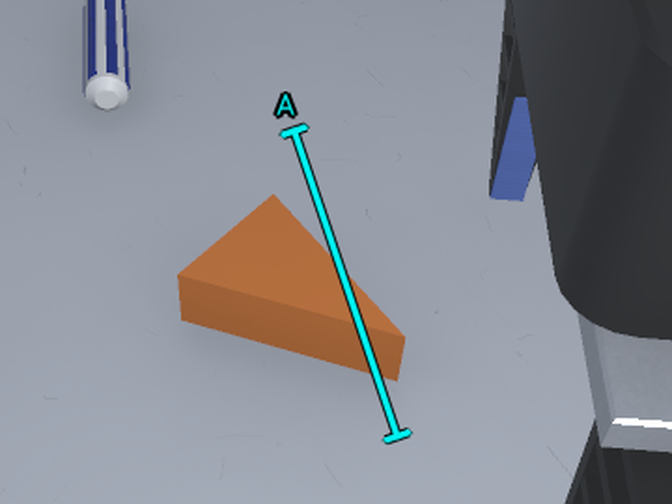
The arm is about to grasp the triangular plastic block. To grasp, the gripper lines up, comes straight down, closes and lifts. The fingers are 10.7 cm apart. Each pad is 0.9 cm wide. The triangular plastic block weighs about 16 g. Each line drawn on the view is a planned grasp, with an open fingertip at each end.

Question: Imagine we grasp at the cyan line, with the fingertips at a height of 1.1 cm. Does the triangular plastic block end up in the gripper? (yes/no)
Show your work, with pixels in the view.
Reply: Open fingertips: (294, 130) and (397, 436)
Way in: clear.
The fingers overlap it by 0.6 cm from their tips.
Width at the pads: 2.1 cm
Once gripped, the pads press on it about 20° from head-on.
Weight: about 16 g
Center of mass: (282, 288), 1.9 cm horizontally from the middle of where it's gripped
The pads can hold that.
Answer: yes
